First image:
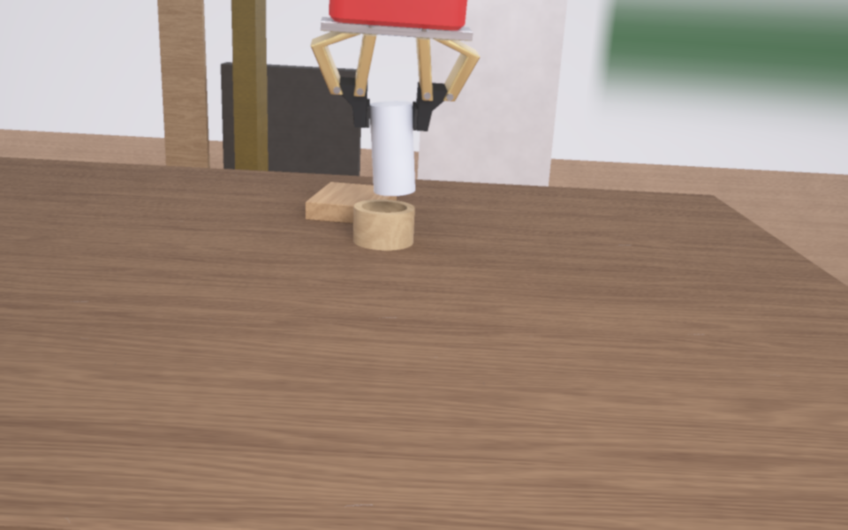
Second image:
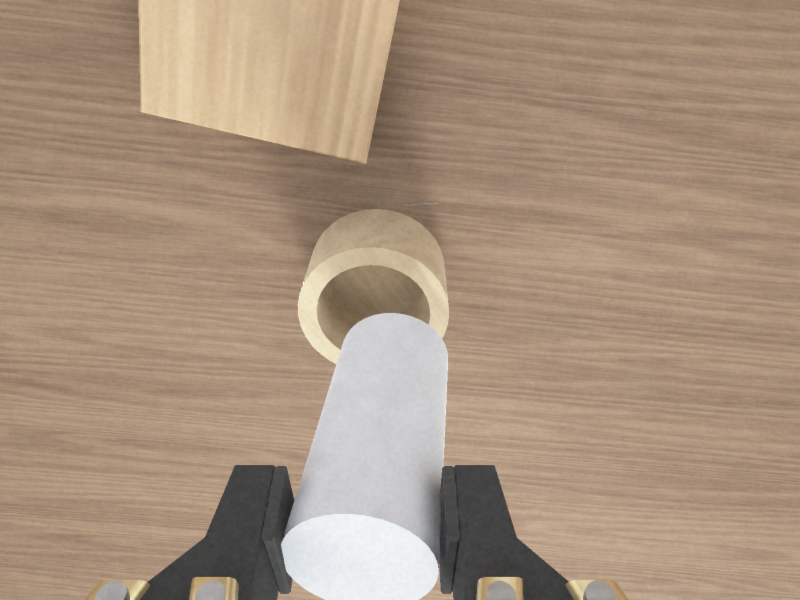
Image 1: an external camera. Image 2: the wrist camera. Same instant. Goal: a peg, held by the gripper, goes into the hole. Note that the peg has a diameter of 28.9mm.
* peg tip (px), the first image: (394, 190)
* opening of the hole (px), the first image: (384, 206)
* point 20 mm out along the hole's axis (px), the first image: (385, 179)
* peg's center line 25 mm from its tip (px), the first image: (392, 155)
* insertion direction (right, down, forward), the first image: [-0.05, 0.95, 0.31]
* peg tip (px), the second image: (394, 357)
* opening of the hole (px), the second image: (373, 315)
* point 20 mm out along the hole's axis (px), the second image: (368, 358)
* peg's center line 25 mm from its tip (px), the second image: (383, 424)
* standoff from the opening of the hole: 13.0 mm
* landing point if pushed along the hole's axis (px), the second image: (395, 329)
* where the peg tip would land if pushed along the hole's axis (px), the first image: (393, 208)
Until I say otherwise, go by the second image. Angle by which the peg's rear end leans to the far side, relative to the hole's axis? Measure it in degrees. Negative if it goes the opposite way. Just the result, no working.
0.7
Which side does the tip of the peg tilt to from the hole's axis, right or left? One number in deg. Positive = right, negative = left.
4.7
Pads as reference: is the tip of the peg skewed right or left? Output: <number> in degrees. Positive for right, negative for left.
5.8
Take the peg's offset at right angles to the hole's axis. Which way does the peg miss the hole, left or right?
right
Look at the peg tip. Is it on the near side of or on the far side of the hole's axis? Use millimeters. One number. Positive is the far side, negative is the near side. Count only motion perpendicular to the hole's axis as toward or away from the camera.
4.4
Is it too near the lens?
No
